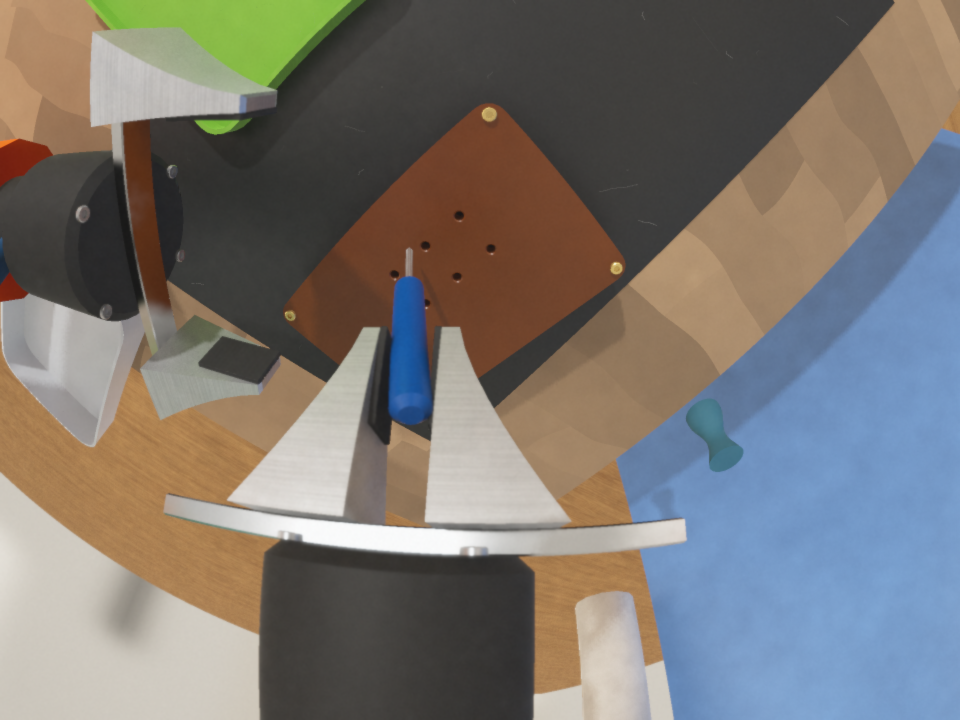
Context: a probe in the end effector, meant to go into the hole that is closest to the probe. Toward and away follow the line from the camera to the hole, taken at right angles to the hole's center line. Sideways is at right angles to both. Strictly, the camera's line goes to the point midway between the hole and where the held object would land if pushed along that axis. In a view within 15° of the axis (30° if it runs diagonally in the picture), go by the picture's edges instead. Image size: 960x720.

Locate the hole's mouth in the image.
(425, 246)
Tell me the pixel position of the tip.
(409, 247)
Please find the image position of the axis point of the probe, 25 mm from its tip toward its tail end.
(409, 273)
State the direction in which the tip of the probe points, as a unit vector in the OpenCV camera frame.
[-0.15, -0.61, 0.78]
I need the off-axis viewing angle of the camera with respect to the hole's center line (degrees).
21
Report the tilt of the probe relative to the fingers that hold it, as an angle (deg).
26
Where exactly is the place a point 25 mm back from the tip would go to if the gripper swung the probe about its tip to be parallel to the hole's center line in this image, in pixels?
(397, 271)
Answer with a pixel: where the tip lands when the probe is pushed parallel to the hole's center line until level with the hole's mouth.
(411, 242)
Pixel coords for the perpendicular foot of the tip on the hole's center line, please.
(423, 251)
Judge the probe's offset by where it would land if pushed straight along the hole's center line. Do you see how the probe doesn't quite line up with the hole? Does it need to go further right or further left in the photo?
It needs to go further right.
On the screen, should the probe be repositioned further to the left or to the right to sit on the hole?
It should be repositioned further to the right.
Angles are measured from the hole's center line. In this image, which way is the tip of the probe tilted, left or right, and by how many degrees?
Left, 9 degrees
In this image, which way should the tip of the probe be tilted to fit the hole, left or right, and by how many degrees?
Right, 9 degrees
